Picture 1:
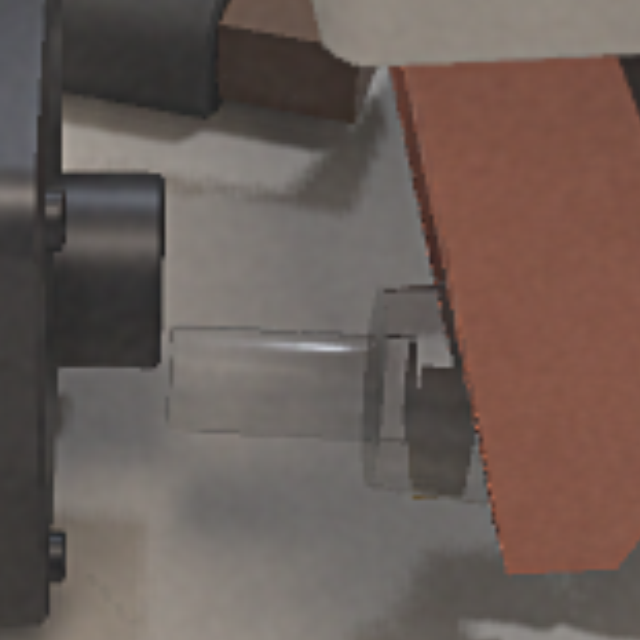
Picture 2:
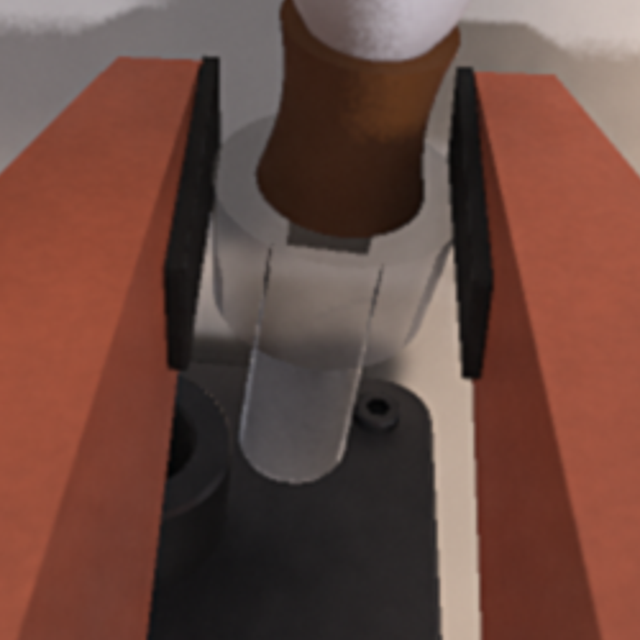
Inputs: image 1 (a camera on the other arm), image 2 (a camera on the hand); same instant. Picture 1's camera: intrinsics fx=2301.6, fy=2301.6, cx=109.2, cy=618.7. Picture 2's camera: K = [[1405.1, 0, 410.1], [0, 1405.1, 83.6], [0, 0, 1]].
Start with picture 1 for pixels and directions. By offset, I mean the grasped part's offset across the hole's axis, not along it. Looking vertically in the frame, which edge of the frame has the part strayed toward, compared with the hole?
The bottom edge
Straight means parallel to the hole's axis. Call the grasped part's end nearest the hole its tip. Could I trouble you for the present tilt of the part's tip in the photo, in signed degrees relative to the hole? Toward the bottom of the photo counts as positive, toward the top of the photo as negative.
-2°
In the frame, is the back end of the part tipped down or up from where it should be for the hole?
down
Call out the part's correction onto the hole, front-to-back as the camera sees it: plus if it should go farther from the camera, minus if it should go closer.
+9 mm
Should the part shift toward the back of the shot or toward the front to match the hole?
Toward the back
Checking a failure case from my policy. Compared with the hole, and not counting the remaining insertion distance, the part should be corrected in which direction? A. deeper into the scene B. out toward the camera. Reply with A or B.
A
